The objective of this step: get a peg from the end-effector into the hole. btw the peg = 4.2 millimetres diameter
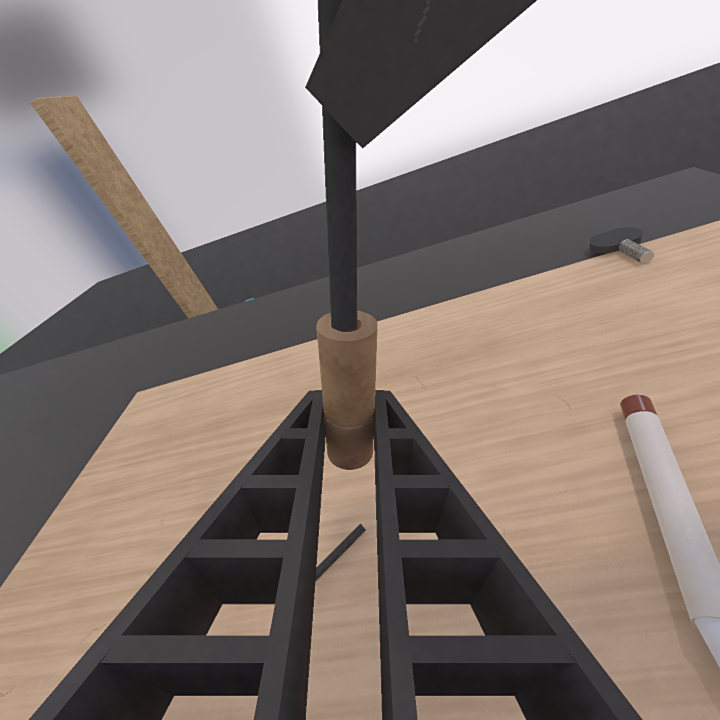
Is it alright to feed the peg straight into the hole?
Not yet. Tilt the peg's rear end 8° towards the camera, pivoting on its tip. Shift the peg 4.8 mm away from the camera. Then slide it straight in.
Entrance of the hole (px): [347, 324]
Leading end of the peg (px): [344, 325]
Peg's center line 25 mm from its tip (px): [339, 144]
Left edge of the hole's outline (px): [332, 324]
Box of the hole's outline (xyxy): [332, 317, 361, 332]
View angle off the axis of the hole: 59°
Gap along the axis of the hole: 2.6 mm
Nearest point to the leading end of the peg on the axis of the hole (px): [346, 311]
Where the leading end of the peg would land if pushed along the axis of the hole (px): [344, 339]
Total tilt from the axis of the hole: 8°
